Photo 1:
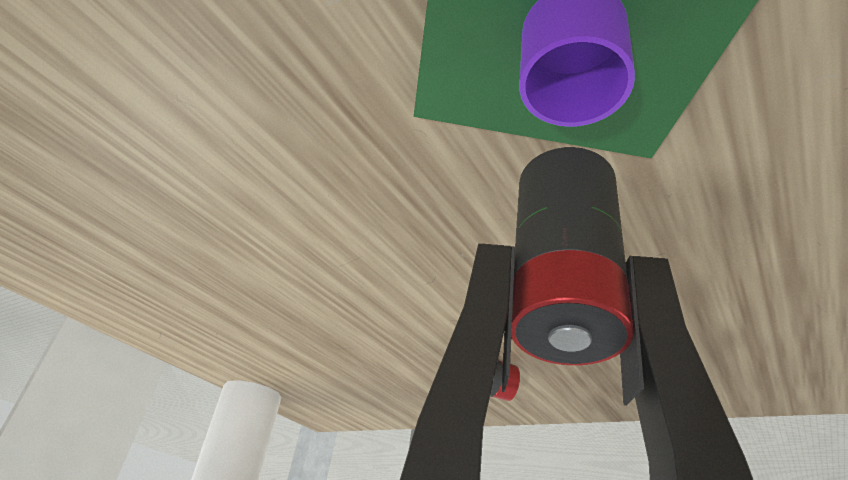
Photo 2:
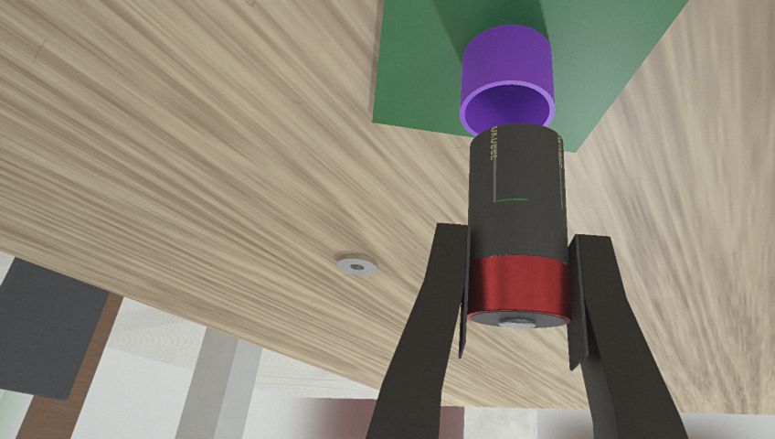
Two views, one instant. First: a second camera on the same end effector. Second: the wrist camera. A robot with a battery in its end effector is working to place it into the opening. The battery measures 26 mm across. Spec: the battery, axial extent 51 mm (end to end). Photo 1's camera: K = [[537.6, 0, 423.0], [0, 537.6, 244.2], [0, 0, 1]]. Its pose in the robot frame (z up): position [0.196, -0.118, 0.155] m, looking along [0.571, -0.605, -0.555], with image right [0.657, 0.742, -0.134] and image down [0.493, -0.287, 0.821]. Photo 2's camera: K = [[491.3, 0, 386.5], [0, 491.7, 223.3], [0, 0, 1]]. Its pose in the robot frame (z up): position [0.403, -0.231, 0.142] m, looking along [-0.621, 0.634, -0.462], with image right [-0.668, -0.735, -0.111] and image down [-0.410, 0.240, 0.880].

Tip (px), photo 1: (566, 183)
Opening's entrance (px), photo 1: (575, 85)
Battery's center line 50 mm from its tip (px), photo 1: (570, 335)
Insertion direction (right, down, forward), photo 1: [0.13, -0.82, 0.55]
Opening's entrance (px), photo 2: (506, 114)
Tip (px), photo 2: (515, 146)
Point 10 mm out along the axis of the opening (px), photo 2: (506, 137)
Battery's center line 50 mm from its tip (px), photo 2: (517, 320)
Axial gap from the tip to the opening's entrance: 24.2 mm
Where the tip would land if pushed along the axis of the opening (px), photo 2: (514, 83)
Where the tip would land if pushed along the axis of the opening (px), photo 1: (565, 123)

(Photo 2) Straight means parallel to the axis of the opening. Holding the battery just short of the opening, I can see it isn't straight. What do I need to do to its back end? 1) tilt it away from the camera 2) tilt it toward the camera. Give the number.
2

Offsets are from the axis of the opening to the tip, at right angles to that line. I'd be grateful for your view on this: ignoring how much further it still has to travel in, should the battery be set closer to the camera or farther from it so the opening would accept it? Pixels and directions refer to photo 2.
farther

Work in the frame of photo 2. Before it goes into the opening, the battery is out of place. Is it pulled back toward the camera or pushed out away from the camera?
Pulled back
